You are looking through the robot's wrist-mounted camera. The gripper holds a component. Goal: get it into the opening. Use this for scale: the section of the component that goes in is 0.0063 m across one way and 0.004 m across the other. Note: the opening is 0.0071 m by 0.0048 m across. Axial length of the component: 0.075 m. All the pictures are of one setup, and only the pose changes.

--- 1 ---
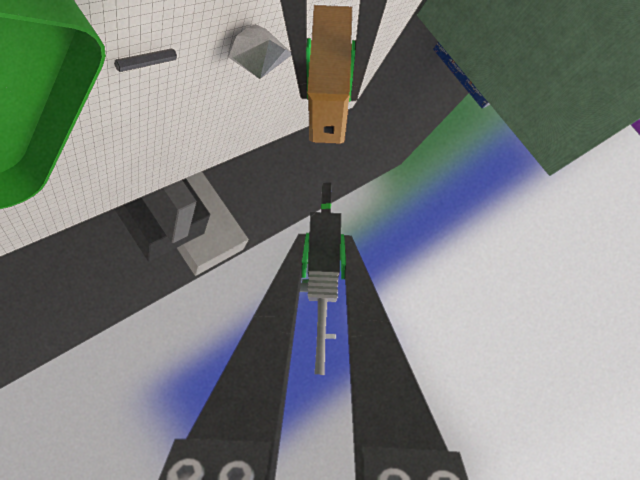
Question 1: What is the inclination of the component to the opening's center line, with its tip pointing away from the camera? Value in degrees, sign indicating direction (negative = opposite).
-2
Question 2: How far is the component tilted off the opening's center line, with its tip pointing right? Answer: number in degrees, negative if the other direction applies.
-1
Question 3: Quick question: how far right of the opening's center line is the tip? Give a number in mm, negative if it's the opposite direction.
0

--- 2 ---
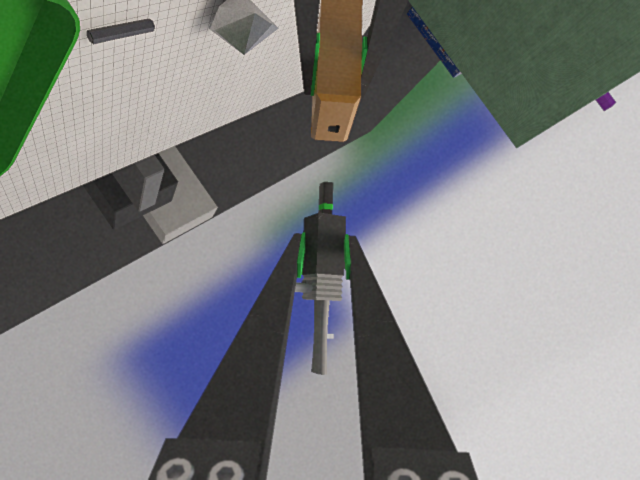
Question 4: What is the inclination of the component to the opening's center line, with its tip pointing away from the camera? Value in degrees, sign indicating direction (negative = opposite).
-4
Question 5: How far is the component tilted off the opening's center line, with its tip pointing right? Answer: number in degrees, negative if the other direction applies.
0
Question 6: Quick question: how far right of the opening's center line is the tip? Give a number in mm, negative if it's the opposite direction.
-2

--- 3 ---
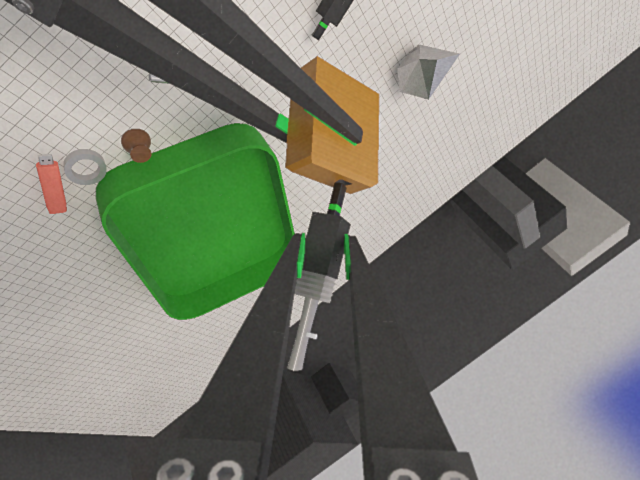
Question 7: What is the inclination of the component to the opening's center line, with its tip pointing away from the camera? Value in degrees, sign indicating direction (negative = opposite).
-7
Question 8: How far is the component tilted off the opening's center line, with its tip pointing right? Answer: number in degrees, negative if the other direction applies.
12
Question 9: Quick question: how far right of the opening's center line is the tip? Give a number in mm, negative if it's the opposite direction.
-1

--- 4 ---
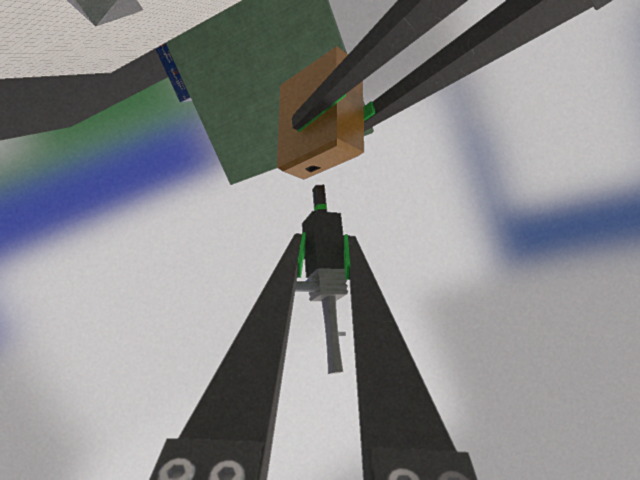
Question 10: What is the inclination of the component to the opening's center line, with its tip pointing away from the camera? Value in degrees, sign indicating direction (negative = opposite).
4
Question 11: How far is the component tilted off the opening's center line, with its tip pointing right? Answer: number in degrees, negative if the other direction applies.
-5
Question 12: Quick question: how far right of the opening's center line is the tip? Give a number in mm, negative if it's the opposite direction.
3

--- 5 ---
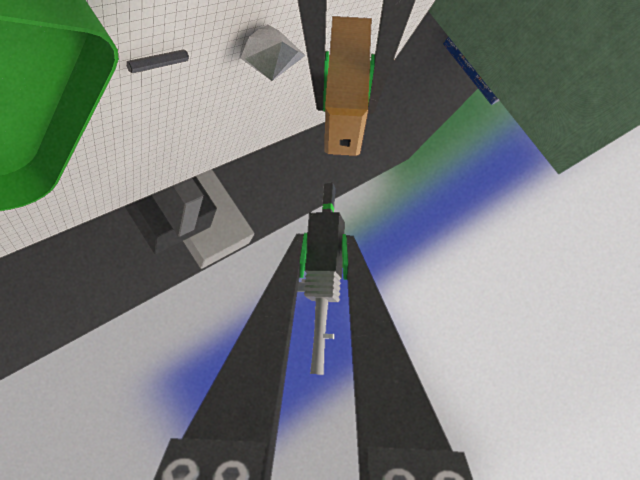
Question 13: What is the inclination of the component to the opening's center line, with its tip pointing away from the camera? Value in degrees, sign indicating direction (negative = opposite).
0
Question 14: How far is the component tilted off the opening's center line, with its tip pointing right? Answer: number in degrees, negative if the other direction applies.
0
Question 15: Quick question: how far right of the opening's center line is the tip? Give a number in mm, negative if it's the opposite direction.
-5
